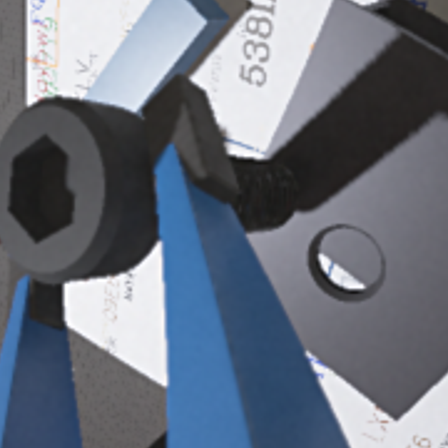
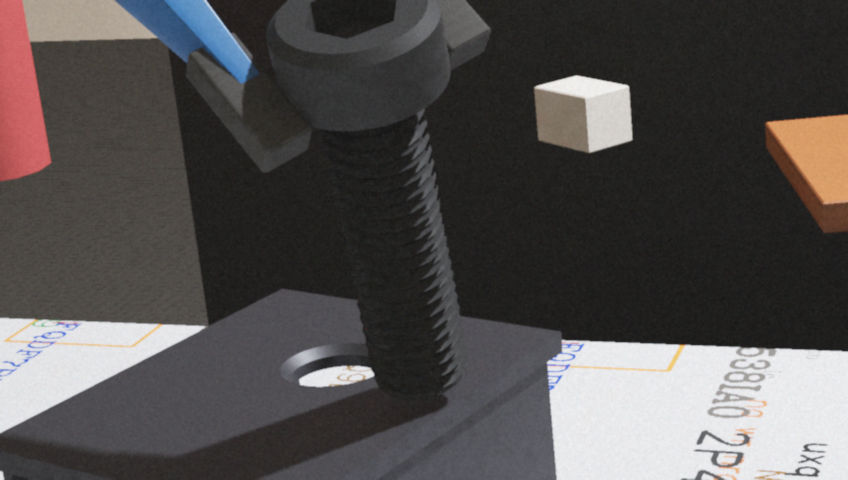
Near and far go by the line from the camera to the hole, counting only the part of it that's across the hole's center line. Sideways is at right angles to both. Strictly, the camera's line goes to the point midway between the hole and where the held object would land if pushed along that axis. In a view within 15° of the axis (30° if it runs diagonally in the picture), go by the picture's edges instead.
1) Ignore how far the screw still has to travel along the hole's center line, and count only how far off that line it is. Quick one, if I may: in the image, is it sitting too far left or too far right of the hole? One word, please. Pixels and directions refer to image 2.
right
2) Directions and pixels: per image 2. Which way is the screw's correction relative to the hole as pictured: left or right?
Left
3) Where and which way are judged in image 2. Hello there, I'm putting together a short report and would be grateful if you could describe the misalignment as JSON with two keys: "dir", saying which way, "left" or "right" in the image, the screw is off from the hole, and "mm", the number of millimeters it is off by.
{"dir": "right", "mm": 18}
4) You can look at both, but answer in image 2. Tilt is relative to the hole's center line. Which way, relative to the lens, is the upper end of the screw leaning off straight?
Toward the lens
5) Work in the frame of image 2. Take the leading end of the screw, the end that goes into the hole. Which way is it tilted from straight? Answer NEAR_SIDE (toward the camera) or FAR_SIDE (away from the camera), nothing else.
FAR_SIDE
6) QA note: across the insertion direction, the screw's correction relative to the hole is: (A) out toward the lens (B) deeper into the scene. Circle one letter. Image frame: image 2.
B
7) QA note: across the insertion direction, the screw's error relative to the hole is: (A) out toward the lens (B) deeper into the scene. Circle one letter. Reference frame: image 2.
A
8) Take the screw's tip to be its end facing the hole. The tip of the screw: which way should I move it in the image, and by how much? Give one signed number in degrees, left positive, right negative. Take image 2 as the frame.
4°
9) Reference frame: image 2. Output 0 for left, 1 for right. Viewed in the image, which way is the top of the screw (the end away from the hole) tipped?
0
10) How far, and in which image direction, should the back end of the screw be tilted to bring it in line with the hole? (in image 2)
4° to the right
